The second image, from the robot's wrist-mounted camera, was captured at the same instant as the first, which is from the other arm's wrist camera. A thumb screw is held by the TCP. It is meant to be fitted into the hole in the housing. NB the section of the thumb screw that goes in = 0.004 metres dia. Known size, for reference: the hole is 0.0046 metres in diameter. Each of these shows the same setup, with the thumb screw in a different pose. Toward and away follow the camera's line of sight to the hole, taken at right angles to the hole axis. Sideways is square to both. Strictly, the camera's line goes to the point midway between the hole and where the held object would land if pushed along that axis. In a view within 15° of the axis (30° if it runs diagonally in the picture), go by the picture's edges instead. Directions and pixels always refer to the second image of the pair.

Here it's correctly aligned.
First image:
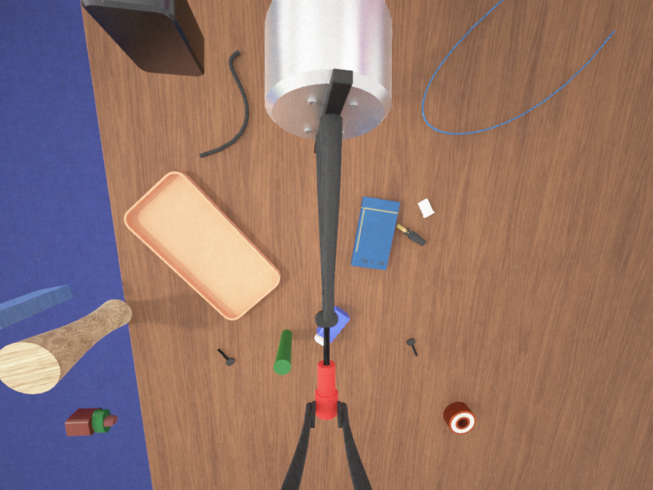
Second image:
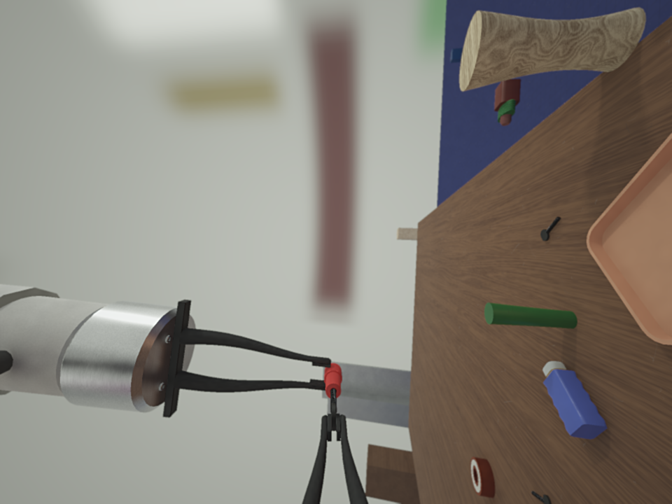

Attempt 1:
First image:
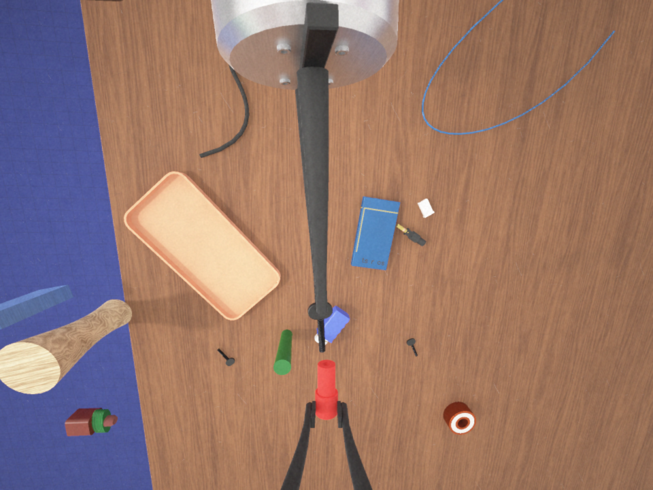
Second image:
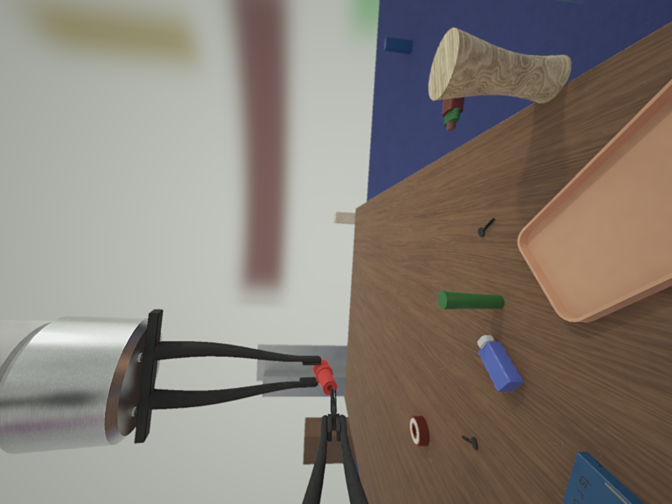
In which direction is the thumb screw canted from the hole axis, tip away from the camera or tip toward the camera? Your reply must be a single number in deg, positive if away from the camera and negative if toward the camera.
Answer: 10
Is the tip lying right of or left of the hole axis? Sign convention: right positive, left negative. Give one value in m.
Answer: 0.0010
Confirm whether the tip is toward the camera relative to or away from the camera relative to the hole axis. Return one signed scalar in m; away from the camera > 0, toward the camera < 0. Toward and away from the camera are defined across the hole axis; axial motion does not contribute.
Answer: -0.0024
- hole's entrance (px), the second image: (330, 388)
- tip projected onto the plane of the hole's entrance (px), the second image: (330, 384)

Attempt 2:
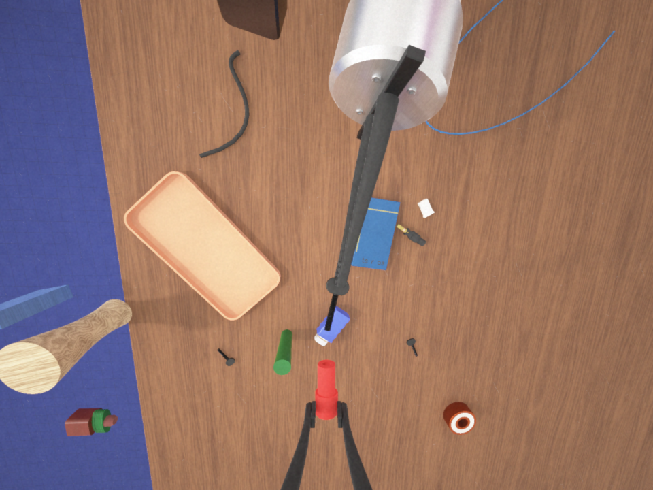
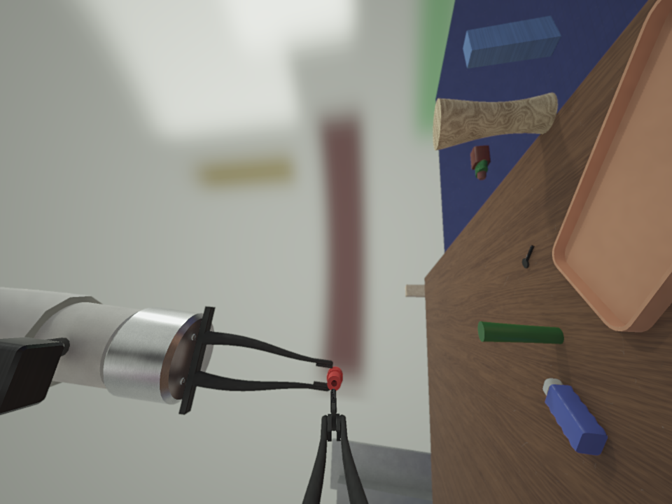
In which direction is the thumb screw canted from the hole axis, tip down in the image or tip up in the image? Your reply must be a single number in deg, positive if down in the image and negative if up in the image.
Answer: -14
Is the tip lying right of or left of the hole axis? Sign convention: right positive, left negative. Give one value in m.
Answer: 0.0000
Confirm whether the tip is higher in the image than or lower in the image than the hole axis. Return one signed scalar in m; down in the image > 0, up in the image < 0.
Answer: 0.0003
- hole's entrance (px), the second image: (334, 383)
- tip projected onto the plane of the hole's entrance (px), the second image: (334, 383)

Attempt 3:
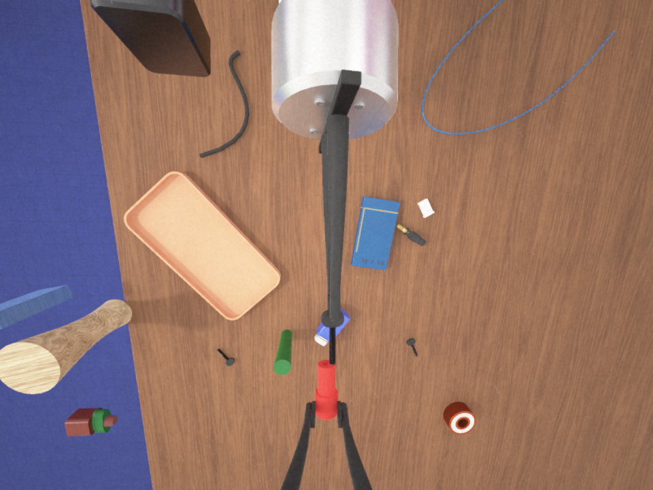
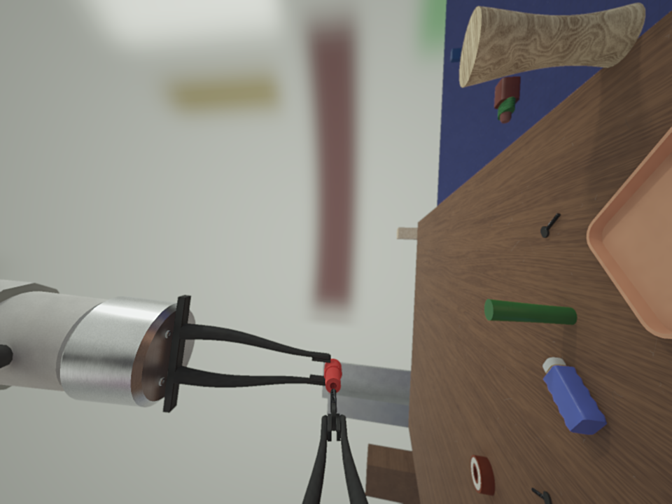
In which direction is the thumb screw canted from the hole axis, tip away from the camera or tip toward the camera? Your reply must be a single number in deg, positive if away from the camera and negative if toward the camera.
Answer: 0
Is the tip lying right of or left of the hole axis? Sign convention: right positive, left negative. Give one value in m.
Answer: 0.0000
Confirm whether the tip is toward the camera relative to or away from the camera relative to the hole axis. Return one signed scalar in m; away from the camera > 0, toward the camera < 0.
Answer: 0.0036
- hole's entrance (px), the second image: (333, 385)
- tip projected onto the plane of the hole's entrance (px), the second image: (333, 391)

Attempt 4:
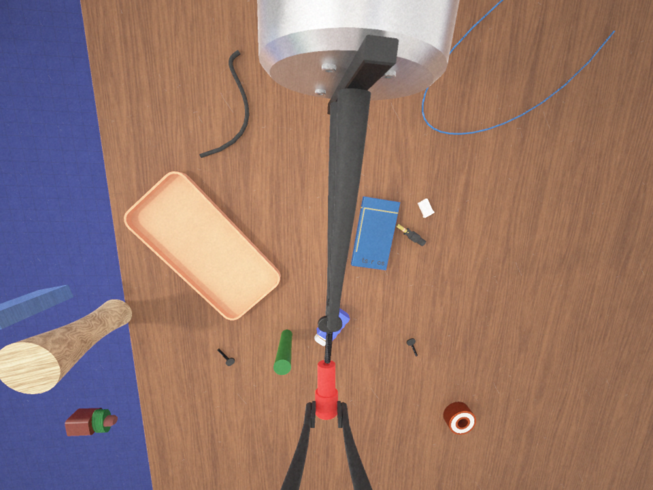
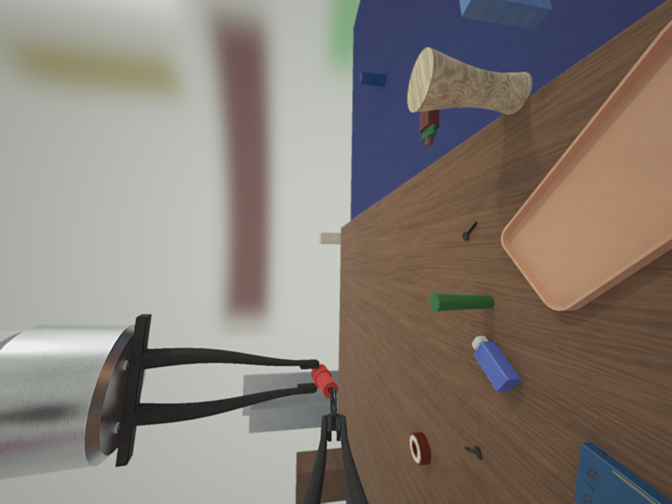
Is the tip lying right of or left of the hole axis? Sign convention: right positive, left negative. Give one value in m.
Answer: 0.0010
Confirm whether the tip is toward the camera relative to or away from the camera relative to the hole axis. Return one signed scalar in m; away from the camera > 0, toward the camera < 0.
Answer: 0.0014
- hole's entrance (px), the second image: (330, 390)
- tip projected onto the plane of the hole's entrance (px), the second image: (333, 390)
